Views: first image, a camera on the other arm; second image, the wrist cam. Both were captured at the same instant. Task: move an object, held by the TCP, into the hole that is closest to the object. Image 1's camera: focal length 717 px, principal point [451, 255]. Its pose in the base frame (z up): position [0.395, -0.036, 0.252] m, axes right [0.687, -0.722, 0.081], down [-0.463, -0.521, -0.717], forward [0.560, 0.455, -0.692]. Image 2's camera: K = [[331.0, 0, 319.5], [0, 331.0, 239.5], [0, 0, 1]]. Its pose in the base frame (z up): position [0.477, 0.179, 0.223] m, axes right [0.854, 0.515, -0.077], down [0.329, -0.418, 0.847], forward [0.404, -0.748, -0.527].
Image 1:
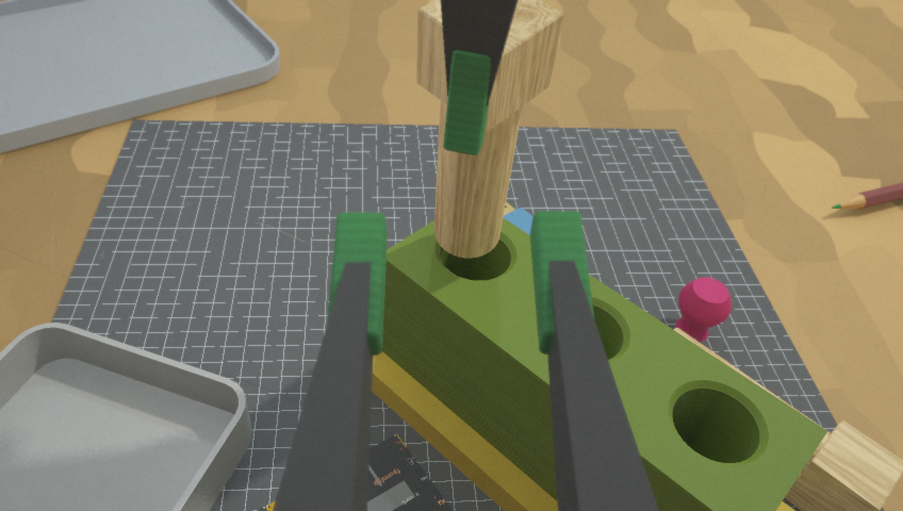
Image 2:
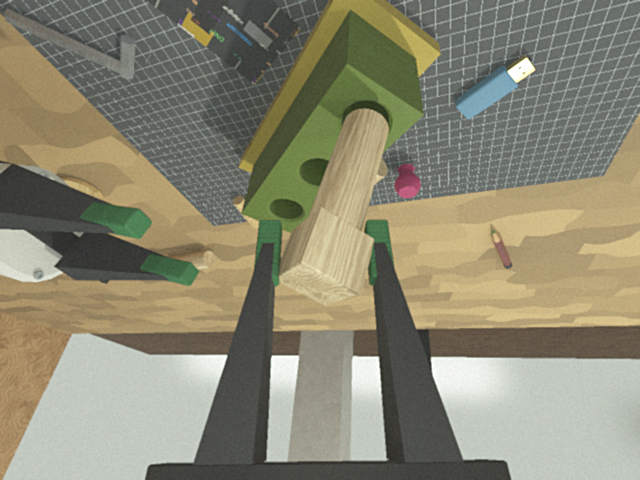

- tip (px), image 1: [467, 230]
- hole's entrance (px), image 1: [476, 251]
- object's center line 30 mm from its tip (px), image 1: [473, 177]
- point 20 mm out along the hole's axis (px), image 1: [482, 210]
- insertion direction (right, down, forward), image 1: [-0.08, 0.72, 0.69]
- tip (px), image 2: [365, 128]
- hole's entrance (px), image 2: [364, 123]
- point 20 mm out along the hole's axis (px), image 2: [364, 148]
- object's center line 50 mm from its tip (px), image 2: [343, 198]
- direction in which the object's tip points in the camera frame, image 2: [0.28, -0.82, 0.50]
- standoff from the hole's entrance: 9 mm
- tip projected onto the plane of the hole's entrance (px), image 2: [365, 117]
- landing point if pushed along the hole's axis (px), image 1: [464, 248]
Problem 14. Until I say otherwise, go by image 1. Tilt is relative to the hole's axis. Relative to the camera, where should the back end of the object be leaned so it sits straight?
Away from the camera
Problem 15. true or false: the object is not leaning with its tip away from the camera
false
